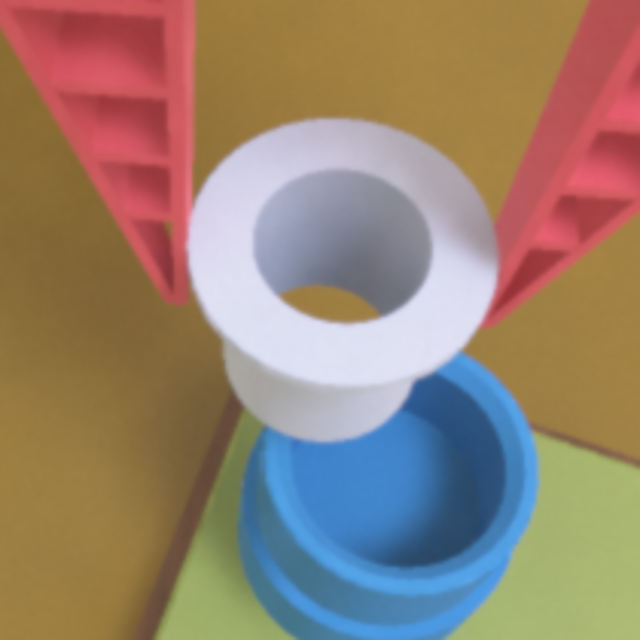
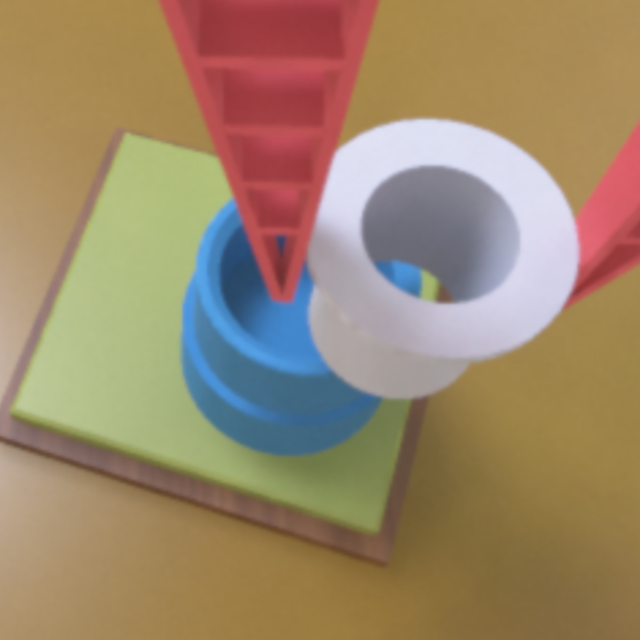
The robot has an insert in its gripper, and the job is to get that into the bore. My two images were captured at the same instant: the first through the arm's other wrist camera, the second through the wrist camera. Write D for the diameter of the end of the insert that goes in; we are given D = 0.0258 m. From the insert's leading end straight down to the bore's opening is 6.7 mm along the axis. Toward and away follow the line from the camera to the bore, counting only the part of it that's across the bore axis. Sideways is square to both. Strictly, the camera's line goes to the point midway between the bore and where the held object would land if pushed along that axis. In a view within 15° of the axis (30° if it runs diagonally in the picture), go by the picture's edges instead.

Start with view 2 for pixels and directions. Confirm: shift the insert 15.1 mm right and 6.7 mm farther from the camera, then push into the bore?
No. That move goes the wrong way. Move the insert 15.1 mm left and 6.7 mm farther from the camera. Then slide it straight in.

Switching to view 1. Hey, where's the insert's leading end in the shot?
[319, 351]

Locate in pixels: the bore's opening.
[400, 456]

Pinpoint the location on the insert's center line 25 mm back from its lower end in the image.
[339, 258]

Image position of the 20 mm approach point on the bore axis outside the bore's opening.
[428, 399]

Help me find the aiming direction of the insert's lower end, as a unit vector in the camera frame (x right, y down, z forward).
[0.01, 0.47, 0.89]

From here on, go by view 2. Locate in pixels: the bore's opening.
[308, 270]

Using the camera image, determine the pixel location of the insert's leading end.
[393, 319]

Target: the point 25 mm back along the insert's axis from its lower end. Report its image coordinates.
[433, 243]

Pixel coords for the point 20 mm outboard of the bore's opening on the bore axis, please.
[325, 209]

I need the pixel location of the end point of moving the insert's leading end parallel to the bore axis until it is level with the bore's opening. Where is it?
[384, 336]

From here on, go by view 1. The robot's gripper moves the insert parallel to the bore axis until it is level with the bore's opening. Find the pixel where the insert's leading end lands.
[315, 371]
